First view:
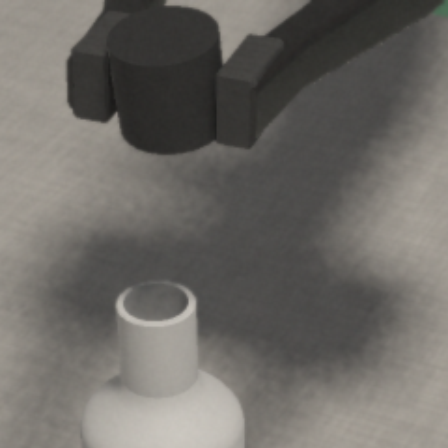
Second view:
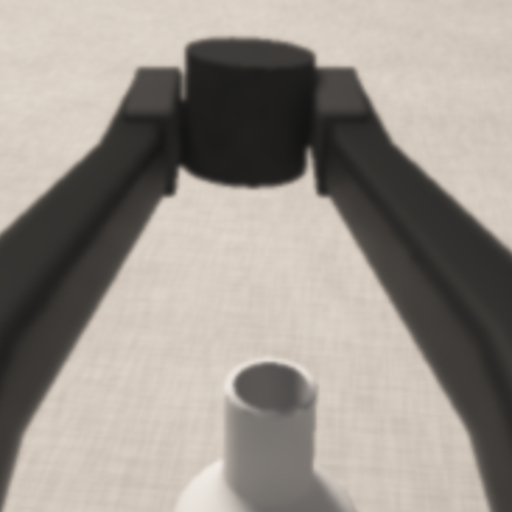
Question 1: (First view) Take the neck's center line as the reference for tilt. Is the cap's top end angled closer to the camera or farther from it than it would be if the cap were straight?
It's angled closer to the camera.

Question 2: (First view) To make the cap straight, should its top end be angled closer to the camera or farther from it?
It should be angled farther from the camera.

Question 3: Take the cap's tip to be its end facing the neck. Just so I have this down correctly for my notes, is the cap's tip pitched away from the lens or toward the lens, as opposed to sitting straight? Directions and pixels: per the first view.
Away

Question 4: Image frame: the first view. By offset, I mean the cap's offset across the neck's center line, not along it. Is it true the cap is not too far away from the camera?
Yes

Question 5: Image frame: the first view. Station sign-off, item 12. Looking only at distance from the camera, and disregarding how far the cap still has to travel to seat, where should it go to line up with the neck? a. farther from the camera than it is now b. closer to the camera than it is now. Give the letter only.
a

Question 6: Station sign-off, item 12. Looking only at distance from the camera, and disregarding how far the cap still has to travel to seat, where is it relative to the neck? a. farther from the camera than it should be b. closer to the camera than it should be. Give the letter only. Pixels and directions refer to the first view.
b

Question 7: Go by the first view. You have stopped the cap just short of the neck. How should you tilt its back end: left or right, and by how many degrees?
Right, 4.4°

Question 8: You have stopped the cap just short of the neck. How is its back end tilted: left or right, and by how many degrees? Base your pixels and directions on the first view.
Left, 4.4°

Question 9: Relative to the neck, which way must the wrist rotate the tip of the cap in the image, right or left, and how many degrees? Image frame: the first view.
Left, 4.4 degrees

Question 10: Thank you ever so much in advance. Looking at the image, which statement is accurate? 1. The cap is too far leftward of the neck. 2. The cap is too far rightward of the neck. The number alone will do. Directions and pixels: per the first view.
2

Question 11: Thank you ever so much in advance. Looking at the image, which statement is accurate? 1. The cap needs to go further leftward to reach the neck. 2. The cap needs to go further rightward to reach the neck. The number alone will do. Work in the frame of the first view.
1

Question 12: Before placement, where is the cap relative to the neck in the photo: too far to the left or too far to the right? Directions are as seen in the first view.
It's too far to the right.
